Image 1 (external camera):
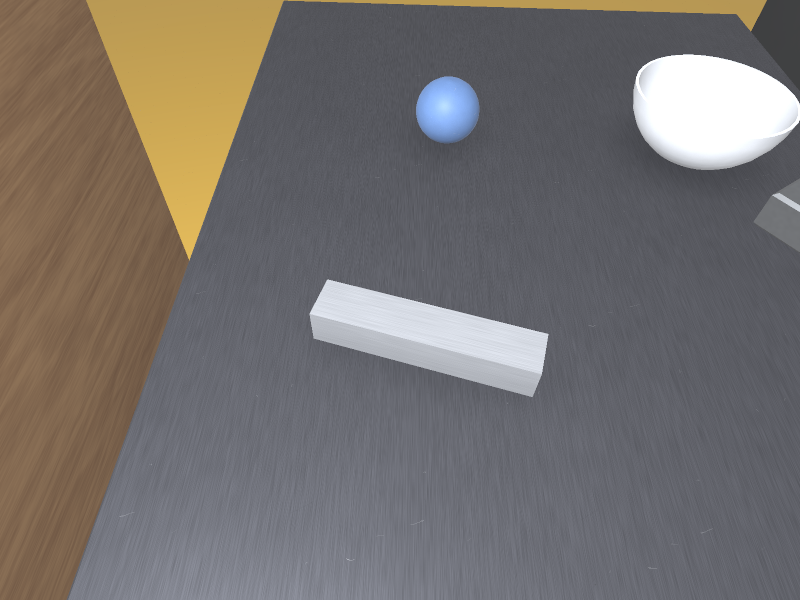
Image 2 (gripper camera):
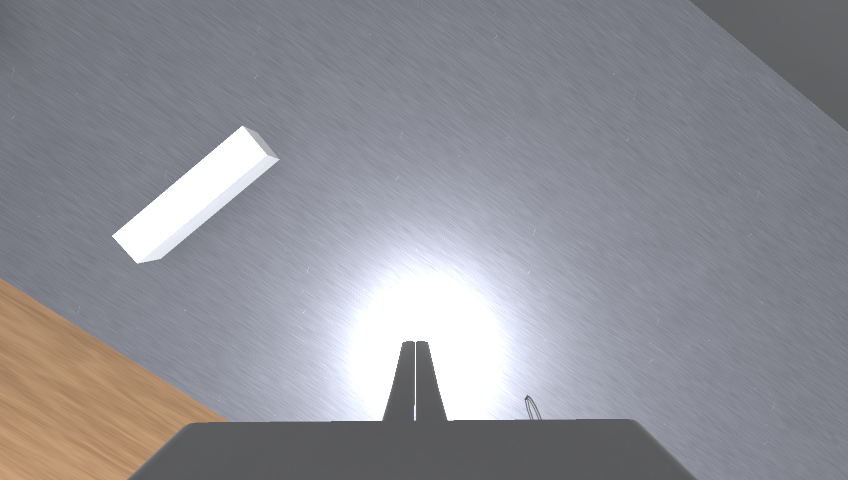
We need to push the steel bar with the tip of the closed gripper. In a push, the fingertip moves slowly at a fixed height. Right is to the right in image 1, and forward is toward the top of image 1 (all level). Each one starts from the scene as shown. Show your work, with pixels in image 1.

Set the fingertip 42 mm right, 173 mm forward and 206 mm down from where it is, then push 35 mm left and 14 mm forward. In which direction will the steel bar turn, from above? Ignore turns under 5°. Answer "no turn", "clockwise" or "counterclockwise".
Center of mass: [426, 336]
Path: [577, 406] to [524, 388]
Looking along the push, its line passes 13 mm left of the center of mass.
The fingertip meets that side 38° from head-on, so it slides along it, and the force ends up near the center of mass.
Answer: no turn

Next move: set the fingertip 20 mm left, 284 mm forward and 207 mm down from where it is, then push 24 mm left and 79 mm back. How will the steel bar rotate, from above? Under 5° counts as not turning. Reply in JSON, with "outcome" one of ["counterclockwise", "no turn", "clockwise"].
Center of mass: [426, 336]
Path: [476, 286] to [453, 367]
Looking along the push, its line passes 25 mm left of the center of mass.
Pushing on the left turns it clockwise.
Answer: {"outcome": "clockwise"}

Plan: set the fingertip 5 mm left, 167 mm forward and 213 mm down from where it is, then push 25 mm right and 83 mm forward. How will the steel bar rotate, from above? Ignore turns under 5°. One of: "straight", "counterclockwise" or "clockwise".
Center of mass: [426, 336]
Path: [510, 418] to [528, 324]
Looking along the push, its line passes 73 mm right of the center of mass.
Pushing on the right turns it counterclockwise.
Answer: counterclockwise

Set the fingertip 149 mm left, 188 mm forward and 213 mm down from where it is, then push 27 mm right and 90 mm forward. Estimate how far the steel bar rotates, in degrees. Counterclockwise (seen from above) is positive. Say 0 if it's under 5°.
Center of mass: [426, 336]
Path: [308, 390] to [353, 294]
Looking along the push, its line passes 70 mm left of the center of mass.
Pushing on the left turns it clockwise.
Answer: -26
